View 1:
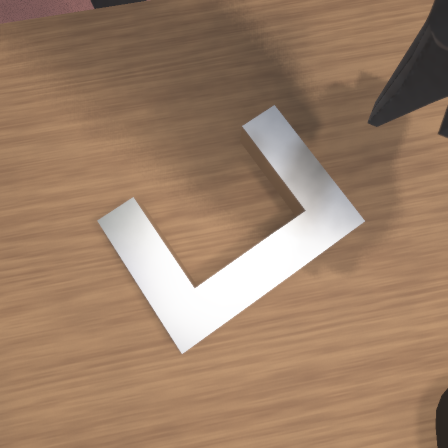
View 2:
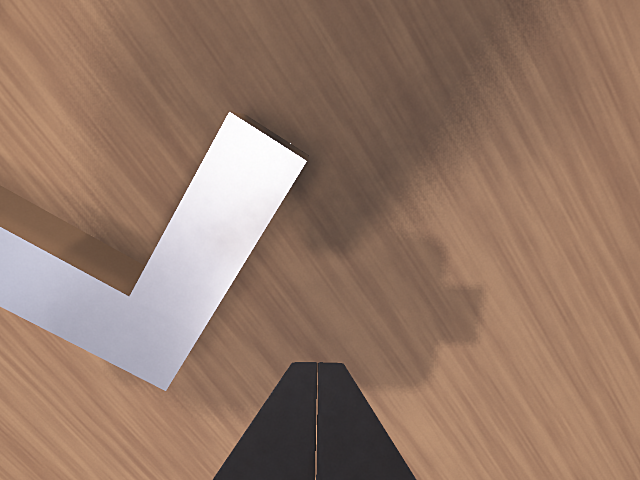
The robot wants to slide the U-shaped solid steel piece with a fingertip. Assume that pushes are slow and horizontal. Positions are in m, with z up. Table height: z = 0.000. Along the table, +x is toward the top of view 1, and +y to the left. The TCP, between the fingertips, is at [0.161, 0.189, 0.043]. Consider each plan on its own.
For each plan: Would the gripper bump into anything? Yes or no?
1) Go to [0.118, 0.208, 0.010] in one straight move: Yes
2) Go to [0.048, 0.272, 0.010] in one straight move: Yes
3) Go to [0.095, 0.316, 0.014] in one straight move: Yes
